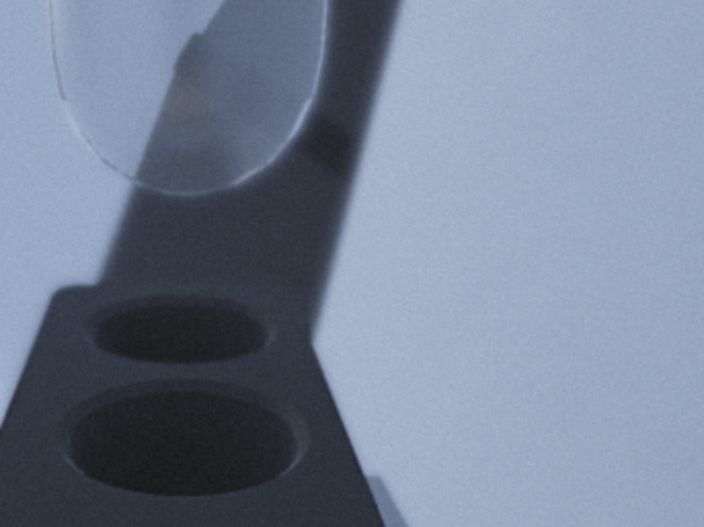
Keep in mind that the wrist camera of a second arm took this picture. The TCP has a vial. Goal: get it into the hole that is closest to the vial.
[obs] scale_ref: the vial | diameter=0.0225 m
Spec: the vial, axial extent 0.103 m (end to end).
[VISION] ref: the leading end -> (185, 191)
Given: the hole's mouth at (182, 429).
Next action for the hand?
It's lined up and straight, so slide it straight in.
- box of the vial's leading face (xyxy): [160, 185, 210, 196]
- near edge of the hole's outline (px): (181, 489)
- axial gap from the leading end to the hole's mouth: 24.1 mm
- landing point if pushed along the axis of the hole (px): (183, 430)
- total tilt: 0°
